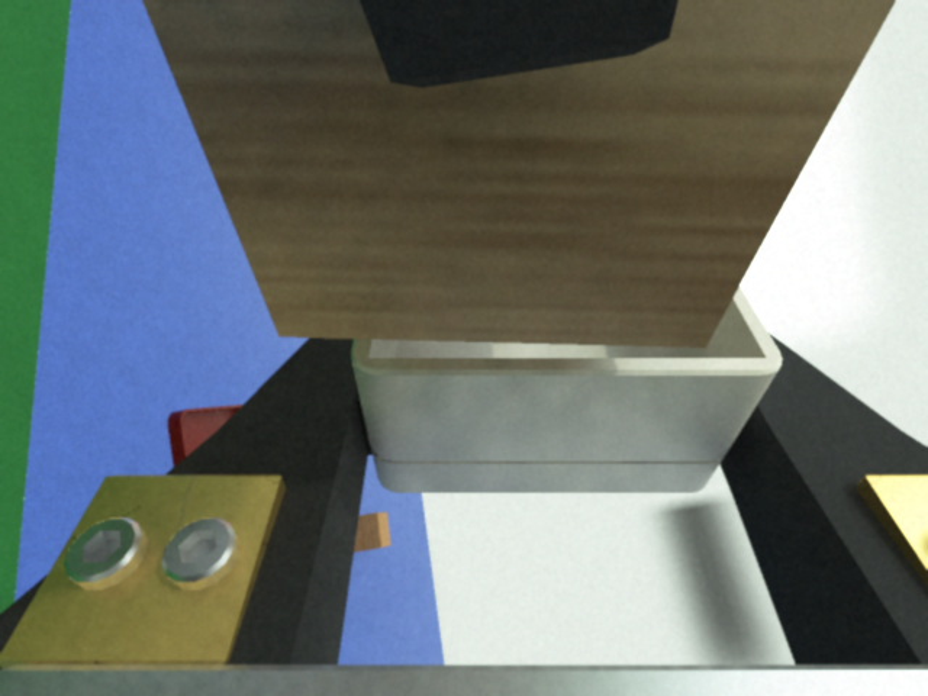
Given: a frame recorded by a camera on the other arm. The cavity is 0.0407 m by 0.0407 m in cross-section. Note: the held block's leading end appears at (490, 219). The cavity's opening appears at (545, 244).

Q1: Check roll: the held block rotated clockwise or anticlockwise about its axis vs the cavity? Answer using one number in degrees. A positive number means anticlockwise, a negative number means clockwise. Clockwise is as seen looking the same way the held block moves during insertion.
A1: -2
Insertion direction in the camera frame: [0.00, 0.71, 0.71]
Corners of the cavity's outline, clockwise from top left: (401, 171), (661, 171), (766, 358), (368, 358)
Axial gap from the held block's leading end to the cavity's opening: 8.0 mm
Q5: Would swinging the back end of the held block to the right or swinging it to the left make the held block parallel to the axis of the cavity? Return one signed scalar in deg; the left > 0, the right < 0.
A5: +1
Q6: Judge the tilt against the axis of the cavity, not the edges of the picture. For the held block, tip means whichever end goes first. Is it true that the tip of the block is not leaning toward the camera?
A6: Yes
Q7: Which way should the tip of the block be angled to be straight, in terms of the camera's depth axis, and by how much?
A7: Toward the camera, 5°
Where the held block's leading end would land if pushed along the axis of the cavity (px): (488, 278)
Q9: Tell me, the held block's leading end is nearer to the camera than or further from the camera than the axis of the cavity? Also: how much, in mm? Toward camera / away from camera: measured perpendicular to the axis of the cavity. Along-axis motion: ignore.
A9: Nearer, 7.9 mm
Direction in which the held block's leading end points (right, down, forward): [0.00, 0.64, 0.77]
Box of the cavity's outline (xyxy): [368, 171, 766, 358]
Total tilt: 5°
